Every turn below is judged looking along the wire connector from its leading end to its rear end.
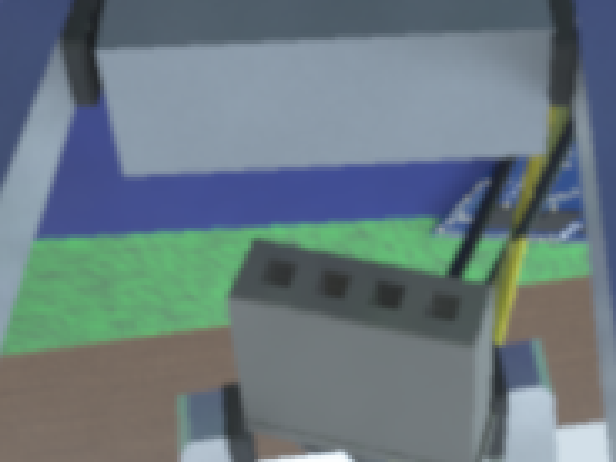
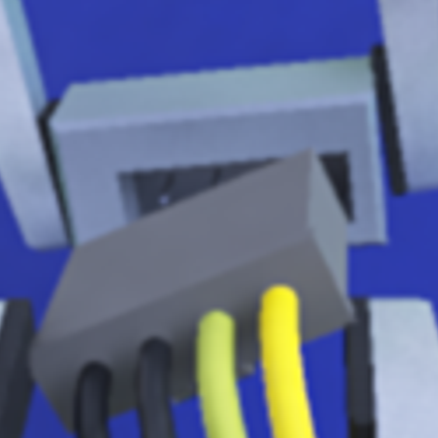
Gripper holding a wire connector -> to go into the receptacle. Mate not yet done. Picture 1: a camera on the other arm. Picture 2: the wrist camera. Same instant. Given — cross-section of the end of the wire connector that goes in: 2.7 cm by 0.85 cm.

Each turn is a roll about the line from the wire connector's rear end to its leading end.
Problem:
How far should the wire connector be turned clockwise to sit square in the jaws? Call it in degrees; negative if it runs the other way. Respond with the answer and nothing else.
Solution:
-24
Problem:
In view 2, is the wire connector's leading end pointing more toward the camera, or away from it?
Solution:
away
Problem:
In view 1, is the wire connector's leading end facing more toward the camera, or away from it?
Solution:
toward
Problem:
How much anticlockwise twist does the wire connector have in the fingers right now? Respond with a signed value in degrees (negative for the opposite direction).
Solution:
-24
